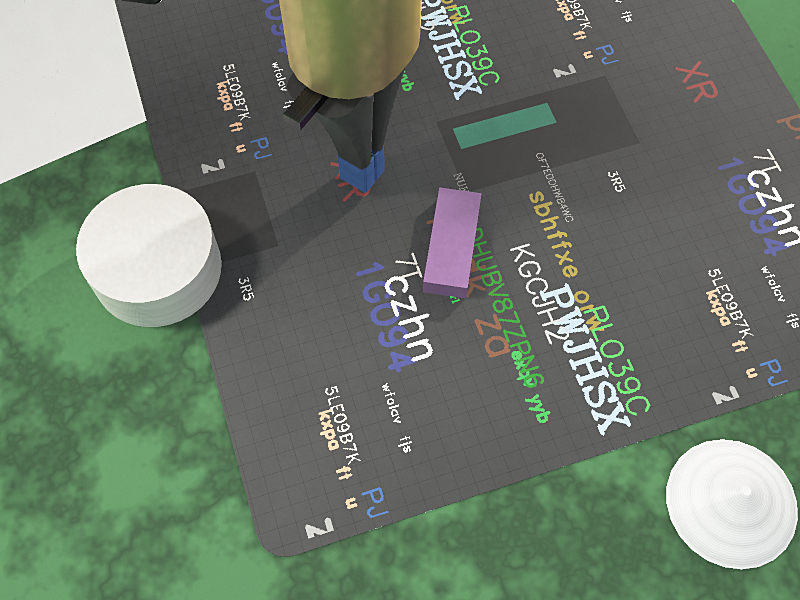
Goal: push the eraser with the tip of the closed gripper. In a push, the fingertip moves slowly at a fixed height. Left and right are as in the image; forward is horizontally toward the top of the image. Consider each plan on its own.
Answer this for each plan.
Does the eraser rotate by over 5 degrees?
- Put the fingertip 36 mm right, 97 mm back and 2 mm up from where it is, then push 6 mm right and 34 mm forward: No
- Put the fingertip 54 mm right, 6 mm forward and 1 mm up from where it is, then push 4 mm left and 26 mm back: No
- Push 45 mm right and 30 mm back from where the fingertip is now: Yes
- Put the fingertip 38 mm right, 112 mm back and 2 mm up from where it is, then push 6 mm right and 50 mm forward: No
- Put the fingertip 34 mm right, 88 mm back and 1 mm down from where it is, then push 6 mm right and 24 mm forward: No
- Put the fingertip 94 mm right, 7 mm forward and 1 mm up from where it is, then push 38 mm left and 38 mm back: Yes
